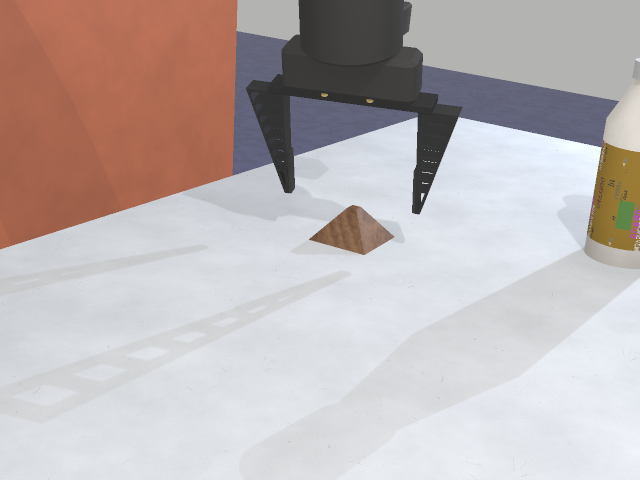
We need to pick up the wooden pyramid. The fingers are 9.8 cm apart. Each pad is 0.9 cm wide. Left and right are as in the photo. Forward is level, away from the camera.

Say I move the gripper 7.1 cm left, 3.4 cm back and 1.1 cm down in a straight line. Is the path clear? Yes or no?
Yes
